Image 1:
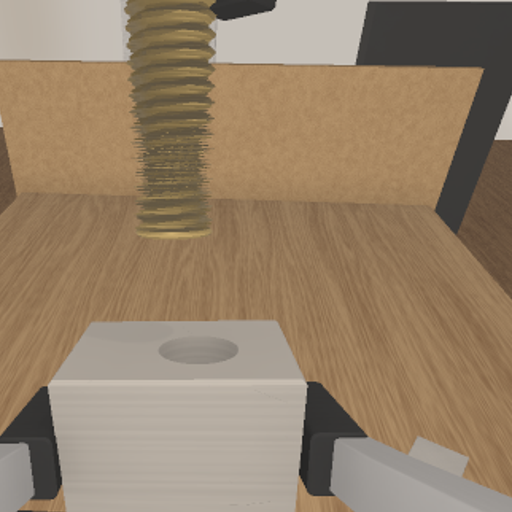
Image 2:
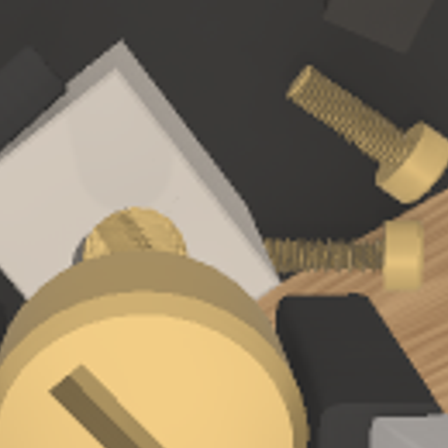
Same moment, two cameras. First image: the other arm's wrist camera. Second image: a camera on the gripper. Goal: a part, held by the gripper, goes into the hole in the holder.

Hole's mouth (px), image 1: (198, 349)
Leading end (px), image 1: (174, 234)
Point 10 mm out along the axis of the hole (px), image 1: (198, 301)
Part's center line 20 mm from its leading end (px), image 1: (172, 122)
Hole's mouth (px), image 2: (119, 269)
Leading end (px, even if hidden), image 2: (135, 257)
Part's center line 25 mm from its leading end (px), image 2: (137, 310)
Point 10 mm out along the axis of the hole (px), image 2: (118, 287)
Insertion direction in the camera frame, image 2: [0.01, -0.33, 0.94]
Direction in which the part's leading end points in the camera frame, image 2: [0.00, -0.33, 0.94]
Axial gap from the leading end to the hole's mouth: 22.0 mm
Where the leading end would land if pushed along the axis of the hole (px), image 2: (135, 222)
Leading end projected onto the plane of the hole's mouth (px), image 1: (176, 337)

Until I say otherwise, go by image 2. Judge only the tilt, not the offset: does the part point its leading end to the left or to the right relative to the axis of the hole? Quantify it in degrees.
Left, 1°

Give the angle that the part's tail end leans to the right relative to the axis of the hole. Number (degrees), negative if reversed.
1

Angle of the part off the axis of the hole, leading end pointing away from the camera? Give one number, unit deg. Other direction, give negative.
0

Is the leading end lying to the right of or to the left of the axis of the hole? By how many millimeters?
Right, 2.5 mm

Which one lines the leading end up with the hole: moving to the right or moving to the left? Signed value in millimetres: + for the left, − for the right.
2.5

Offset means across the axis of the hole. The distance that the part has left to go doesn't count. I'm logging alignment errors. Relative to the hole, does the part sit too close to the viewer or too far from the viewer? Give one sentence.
It sits too close to the viewer.
